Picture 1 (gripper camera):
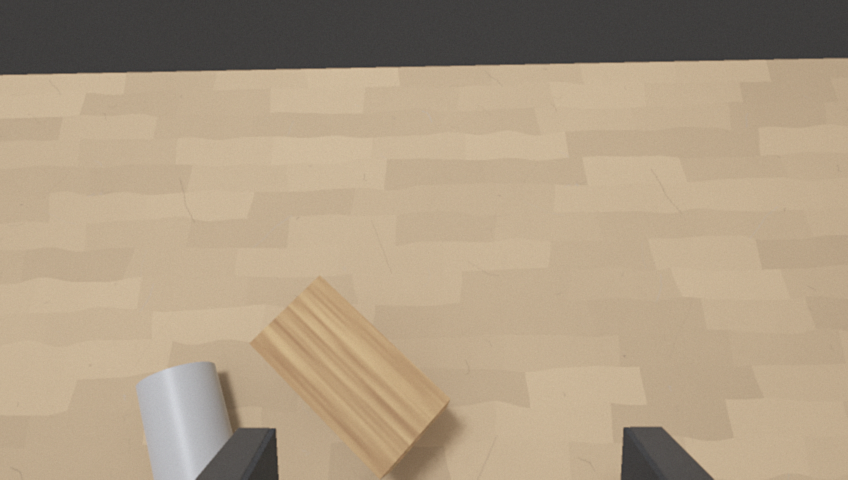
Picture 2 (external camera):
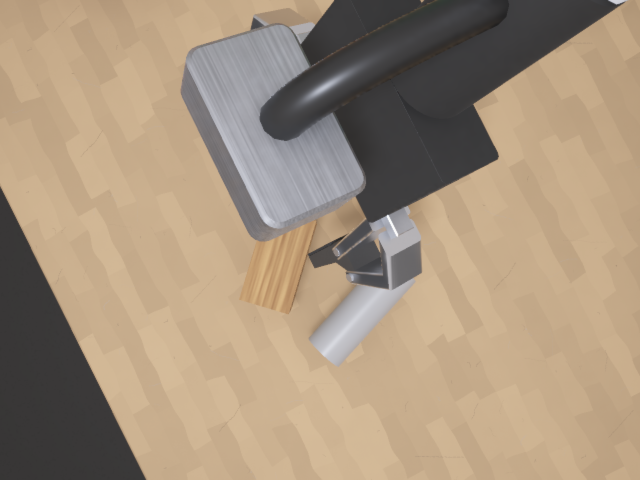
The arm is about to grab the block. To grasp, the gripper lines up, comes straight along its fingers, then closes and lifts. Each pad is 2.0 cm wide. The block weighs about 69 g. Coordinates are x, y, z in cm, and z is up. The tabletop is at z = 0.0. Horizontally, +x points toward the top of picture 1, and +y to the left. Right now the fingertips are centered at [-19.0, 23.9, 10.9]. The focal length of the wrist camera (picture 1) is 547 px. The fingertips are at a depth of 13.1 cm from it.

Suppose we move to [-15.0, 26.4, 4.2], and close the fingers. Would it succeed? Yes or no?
No

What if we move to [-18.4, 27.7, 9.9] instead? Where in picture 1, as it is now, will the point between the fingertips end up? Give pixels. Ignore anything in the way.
[302, 439]
